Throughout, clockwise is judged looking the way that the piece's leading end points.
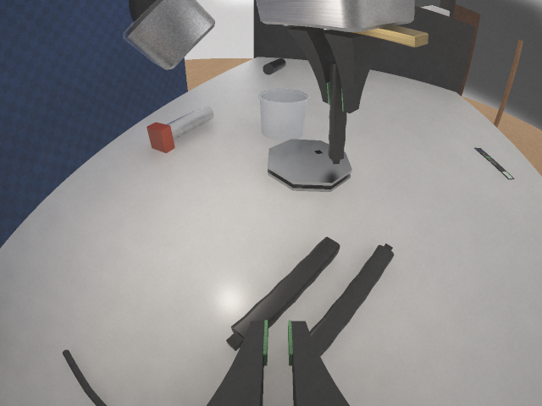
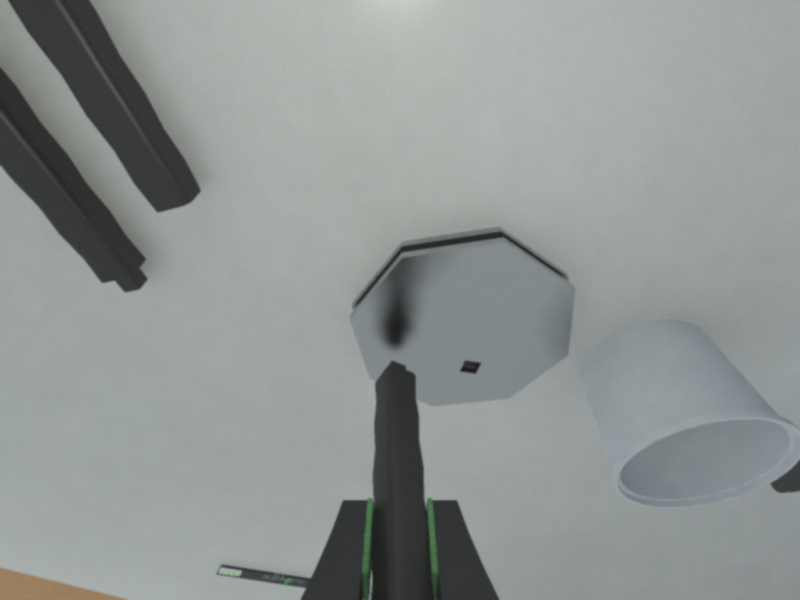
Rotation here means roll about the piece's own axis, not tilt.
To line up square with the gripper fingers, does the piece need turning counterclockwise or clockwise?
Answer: counterclockwise
